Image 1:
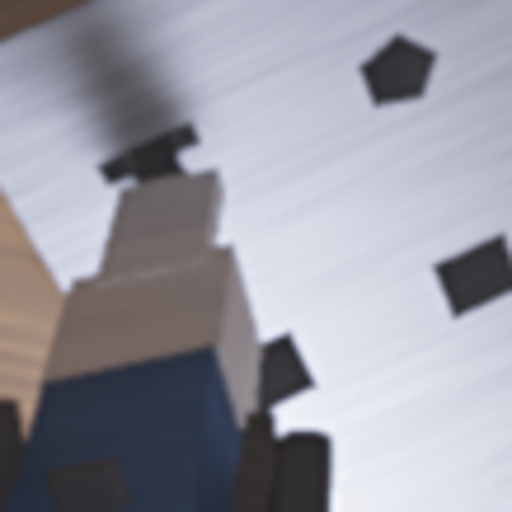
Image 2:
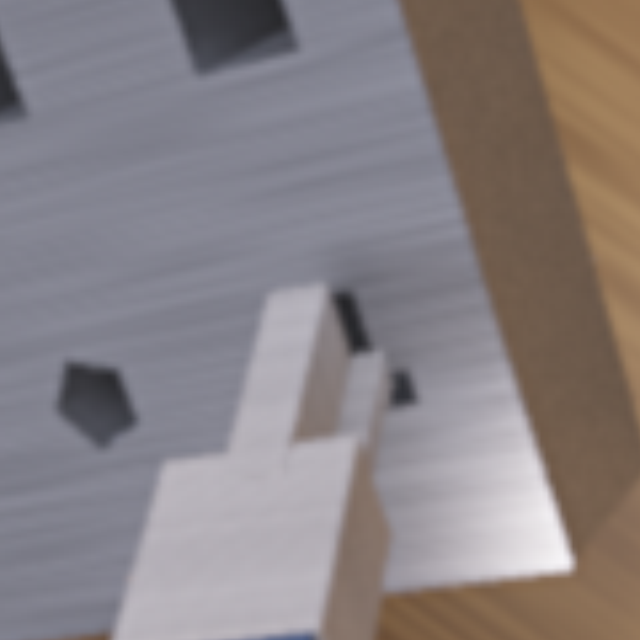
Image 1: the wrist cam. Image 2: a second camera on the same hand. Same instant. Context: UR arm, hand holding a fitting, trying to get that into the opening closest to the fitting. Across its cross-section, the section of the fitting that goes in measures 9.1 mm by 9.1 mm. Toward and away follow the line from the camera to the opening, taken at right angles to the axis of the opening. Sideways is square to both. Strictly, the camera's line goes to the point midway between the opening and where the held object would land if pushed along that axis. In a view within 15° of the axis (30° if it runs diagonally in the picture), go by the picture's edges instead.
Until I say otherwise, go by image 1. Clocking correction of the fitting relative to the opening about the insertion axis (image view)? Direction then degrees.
CCW 8 deg

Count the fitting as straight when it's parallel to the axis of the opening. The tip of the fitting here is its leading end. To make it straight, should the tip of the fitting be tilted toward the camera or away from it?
The tip should be tilted 18° toward the camera.

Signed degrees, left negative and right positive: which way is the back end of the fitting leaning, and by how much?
-12°

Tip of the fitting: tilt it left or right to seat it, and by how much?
Left by 12°

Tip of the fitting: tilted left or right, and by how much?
Right by 12°

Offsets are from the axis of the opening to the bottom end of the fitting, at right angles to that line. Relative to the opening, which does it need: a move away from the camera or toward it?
toward

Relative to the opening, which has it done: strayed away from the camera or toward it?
away
